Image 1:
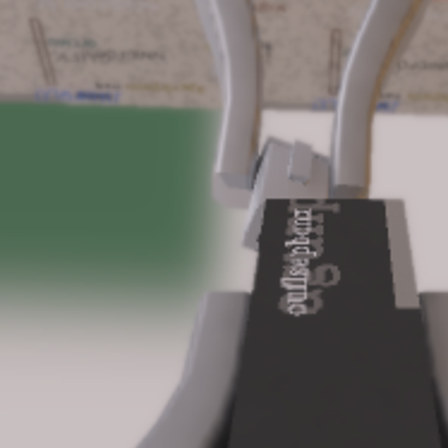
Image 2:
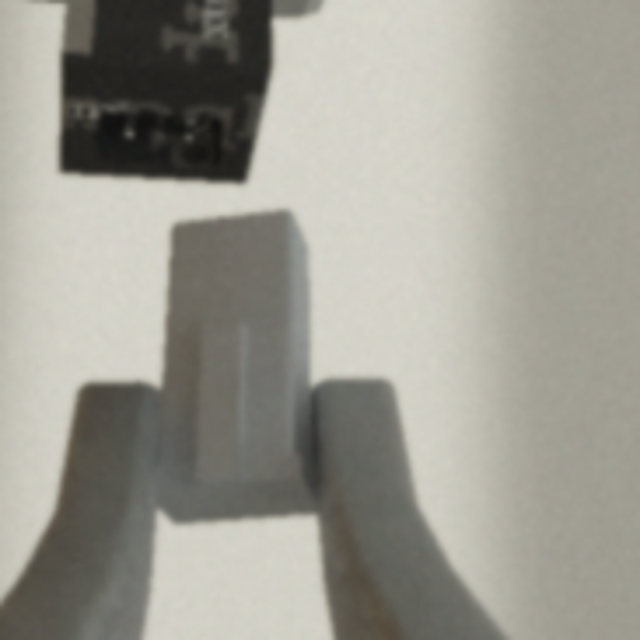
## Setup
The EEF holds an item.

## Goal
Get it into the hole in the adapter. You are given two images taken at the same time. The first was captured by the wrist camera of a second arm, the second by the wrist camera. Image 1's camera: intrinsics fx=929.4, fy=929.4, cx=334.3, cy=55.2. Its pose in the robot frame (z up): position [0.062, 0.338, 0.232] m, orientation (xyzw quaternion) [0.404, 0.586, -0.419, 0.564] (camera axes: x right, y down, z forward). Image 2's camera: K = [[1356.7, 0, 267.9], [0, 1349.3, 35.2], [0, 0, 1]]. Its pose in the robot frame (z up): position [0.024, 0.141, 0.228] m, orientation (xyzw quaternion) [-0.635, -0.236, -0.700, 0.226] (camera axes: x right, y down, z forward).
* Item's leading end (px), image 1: (283, 237)
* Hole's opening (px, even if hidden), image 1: (334, 272)
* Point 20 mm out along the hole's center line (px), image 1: (334, 208)
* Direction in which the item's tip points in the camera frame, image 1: [-0.02, 0.32, -0.95]
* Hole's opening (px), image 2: (159, 140)
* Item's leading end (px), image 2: (241, 235)
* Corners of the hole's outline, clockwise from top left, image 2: (97, 110), (227, 118), (218, 168), (94, 161)
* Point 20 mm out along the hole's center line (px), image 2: (152, 322)
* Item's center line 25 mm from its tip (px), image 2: (235, 492)
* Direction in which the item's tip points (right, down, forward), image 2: [0.01, -0.78, 0.62]
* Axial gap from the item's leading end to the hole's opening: 10 mm
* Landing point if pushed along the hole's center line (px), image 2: (240, 145)
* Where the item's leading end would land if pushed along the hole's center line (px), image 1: (279, 272)

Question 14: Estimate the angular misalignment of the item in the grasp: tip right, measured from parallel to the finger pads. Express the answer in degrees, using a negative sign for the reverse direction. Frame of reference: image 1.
-2

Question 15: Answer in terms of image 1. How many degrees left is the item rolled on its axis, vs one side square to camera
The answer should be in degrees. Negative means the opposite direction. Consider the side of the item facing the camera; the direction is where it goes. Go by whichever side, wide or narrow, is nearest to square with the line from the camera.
-13

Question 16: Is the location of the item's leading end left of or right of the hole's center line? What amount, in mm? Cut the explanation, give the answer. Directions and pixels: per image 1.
Left, 8 mm

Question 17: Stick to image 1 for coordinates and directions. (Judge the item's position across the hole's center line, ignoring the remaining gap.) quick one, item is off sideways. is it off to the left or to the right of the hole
to the left

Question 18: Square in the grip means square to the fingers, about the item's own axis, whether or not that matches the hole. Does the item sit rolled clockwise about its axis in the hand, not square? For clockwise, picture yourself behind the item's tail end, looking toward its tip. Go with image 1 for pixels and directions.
No

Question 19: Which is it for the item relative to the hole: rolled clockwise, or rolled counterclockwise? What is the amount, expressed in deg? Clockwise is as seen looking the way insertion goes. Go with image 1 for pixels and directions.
Counterclockwise, 21°
